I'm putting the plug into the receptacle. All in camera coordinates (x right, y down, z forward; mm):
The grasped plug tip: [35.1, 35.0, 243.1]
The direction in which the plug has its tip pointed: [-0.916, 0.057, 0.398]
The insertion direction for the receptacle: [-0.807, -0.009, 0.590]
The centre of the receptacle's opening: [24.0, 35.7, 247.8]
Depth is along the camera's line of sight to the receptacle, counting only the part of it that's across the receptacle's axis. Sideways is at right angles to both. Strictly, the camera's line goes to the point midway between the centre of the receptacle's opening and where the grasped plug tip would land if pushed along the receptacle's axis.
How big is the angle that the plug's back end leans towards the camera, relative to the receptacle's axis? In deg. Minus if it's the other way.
-12
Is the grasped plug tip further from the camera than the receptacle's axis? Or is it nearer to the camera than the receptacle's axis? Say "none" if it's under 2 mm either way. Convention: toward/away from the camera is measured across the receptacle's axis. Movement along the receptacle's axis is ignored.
further
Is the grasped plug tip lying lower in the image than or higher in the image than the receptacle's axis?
higher
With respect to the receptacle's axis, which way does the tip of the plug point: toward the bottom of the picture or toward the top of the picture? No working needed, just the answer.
down
